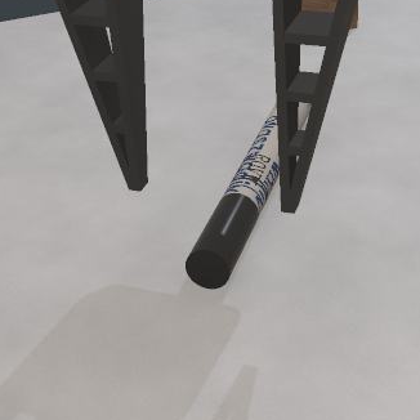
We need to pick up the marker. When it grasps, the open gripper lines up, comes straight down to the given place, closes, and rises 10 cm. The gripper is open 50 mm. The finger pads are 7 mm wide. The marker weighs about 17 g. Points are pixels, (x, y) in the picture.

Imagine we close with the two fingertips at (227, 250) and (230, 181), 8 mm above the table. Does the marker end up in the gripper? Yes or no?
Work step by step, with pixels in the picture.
Way in: a finger hits the marker at (217, 232).
Answer: No
